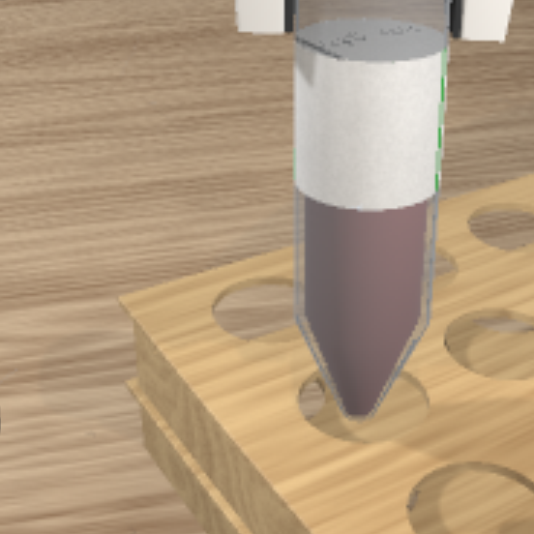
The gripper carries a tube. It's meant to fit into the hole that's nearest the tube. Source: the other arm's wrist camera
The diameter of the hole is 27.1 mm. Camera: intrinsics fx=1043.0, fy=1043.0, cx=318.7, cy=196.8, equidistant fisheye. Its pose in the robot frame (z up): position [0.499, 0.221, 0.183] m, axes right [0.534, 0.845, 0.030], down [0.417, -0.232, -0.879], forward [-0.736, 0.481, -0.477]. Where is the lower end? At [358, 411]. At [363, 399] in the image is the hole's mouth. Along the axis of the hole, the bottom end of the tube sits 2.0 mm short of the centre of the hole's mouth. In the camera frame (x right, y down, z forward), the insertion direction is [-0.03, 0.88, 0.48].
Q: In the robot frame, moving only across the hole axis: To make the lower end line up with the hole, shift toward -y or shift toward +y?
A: +y

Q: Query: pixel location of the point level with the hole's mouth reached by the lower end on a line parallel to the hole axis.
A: [357, 419]

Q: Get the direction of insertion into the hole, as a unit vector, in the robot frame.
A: [0.00, 0.00, -1.00]

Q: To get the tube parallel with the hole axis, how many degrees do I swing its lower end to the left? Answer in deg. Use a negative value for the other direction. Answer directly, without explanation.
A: +1

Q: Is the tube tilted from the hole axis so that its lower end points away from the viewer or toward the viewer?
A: Toward

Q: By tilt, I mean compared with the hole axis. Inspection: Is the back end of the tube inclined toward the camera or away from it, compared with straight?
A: The back end is inclined 3° away from the camera.

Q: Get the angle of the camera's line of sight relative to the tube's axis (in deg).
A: 53

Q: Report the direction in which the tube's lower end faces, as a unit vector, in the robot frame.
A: [0.06, -0.02, -1.00]

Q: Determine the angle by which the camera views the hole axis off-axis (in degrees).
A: 51

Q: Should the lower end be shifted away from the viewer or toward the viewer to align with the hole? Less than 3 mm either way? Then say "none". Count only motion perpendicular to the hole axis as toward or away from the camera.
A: Away

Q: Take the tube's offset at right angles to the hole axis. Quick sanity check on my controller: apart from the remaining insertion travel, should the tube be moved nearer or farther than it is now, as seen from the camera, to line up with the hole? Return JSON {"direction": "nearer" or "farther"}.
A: {"direction": "farther"}

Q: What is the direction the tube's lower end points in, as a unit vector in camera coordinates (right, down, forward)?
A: [-0.01, 0.90, 0.43]
